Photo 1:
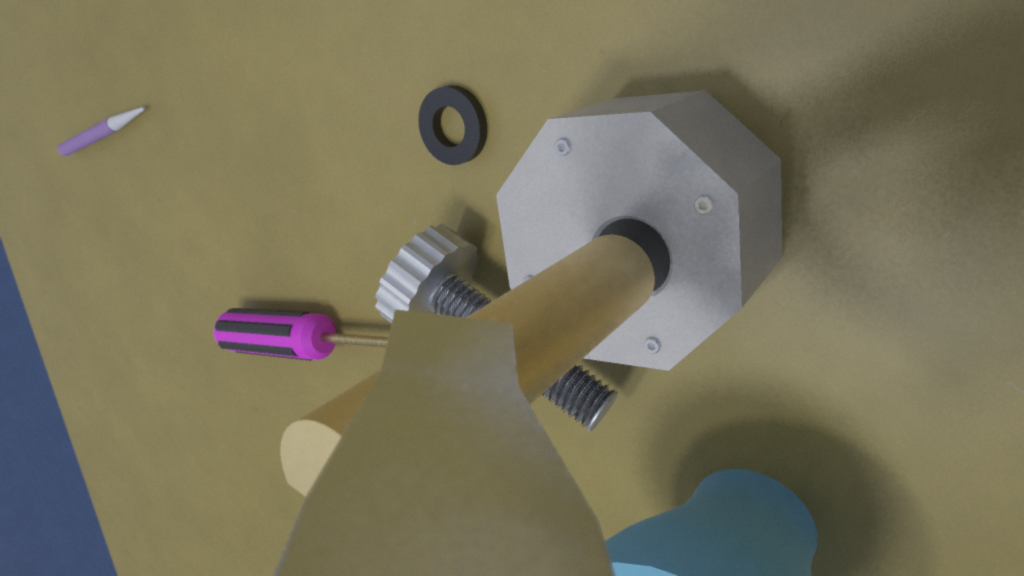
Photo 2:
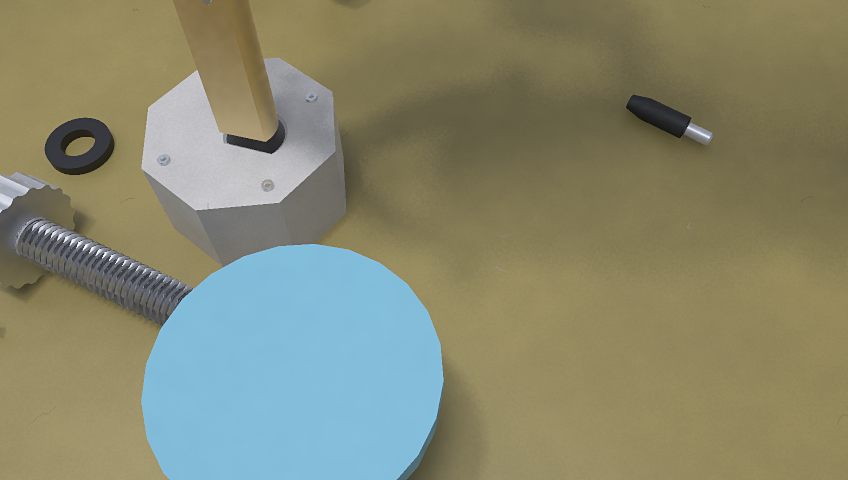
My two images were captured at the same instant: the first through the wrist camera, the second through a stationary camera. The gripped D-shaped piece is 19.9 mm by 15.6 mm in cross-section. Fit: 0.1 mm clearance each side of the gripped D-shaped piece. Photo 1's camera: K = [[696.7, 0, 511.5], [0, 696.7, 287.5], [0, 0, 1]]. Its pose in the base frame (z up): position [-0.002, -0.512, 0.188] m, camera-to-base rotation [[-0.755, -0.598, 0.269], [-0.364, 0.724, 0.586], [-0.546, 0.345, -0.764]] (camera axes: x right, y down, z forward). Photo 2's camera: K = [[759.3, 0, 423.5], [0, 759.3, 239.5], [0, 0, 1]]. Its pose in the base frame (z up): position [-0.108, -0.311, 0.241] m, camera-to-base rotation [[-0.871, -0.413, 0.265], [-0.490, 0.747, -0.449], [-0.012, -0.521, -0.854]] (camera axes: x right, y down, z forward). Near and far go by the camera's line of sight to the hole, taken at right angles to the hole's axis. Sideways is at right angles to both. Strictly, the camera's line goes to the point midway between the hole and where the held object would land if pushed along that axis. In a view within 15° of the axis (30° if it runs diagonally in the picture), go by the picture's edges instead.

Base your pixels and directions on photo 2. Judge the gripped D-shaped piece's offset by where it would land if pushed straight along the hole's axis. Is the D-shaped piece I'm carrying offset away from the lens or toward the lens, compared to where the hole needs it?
It's offset toward the lens.
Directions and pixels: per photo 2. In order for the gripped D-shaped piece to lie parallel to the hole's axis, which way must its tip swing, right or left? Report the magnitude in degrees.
1 degree right
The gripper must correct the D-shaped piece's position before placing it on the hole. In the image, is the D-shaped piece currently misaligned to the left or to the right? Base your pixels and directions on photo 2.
To the left
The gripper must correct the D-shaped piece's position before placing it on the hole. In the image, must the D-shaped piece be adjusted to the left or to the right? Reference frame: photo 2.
To the right
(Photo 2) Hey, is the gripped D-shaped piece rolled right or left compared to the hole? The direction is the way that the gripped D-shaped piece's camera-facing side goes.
Right
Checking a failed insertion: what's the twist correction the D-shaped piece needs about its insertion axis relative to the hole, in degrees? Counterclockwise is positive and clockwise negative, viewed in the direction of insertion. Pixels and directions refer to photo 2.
-2°
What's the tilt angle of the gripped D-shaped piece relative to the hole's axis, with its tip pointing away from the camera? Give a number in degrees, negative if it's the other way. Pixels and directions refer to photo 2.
-1
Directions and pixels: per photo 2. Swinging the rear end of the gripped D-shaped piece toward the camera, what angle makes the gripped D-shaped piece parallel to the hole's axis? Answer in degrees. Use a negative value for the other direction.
1
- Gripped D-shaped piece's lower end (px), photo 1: (615, 274)
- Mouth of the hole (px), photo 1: (630, 258)
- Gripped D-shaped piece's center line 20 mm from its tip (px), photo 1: (576, 302)
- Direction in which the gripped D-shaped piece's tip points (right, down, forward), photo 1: [0.54, -0.33, 0.77]
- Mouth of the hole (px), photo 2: (255, 133)
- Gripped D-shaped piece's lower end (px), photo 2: (248, 124)
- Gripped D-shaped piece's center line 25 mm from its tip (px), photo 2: (232, 70)
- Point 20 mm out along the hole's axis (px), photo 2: (242, 94)
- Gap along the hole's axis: 7.1 mm
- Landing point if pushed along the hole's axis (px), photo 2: (253, 137)
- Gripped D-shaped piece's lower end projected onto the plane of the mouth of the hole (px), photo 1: (627, 264)
